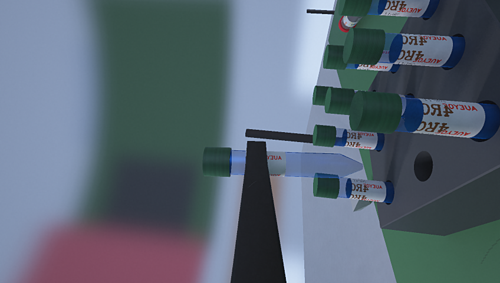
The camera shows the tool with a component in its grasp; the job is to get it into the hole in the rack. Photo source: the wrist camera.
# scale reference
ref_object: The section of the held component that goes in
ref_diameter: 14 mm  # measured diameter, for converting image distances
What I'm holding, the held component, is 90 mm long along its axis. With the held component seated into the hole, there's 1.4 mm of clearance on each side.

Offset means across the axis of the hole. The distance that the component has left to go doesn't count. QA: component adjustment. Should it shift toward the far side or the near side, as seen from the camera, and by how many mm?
Near side, 3.6 mm

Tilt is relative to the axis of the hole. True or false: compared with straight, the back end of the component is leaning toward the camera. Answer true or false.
true

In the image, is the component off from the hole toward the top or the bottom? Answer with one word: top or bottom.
bottom

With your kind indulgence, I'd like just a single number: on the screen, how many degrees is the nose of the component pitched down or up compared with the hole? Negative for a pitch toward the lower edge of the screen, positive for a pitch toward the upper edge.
+3.8°
